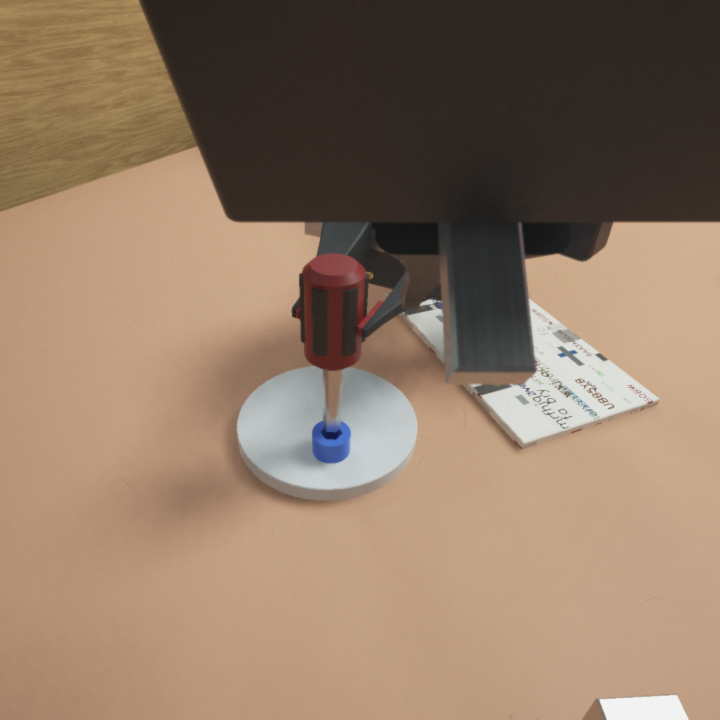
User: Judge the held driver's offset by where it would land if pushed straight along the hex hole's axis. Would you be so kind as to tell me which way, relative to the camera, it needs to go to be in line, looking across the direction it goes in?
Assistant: Toward the camera
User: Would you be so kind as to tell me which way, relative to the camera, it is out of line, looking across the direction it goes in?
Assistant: Away from the camera
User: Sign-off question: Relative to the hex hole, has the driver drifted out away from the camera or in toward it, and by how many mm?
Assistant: Out away from the camera, 2.1 mm
